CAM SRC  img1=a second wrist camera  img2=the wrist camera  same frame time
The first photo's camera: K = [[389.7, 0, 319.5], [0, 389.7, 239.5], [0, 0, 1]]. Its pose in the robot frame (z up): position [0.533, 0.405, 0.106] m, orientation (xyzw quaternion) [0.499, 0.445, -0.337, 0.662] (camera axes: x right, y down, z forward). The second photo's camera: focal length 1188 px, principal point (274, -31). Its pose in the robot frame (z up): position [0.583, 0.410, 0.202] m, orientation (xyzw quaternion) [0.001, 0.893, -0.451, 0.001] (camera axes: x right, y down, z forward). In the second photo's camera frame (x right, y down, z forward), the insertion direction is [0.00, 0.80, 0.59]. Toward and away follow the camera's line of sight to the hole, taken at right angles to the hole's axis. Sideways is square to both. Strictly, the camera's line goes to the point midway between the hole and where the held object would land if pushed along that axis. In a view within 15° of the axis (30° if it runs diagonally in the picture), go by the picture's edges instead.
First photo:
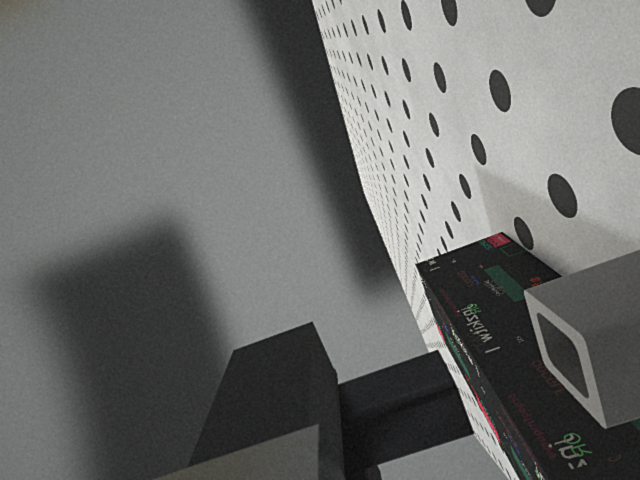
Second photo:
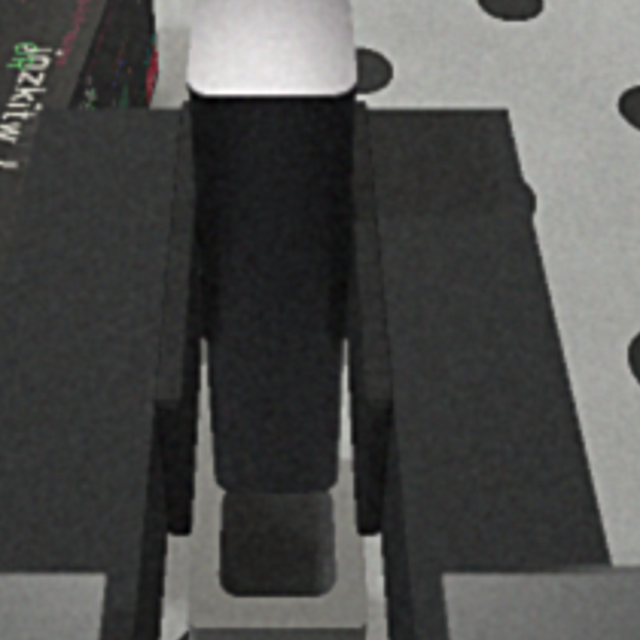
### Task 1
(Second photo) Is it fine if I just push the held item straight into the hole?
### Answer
Yes. It's lined up and straight, so slide it straight in.
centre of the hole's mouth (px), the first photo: (561, 353)
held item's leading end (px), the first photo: (455, 389)
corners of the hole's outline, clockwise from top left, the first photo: (534, 308), (575, 343), (591, 404), (549, 361)
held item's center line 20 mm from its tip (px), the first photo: (349, 425)
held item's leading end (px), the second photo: (276, 435)
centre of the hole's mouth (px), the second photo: (277, 538)
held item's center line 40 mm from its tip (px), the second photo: (273, 125)
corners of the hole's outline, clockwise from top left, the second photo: (221, 484), (332, 484), (337, 597), (217, 597)
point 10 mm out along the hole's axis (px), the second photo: (277, 485)
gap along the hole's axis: 19 mm
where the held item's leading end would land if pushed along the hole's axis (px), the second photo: (276, 539)
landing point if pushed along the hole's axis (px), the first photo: (561, 354)
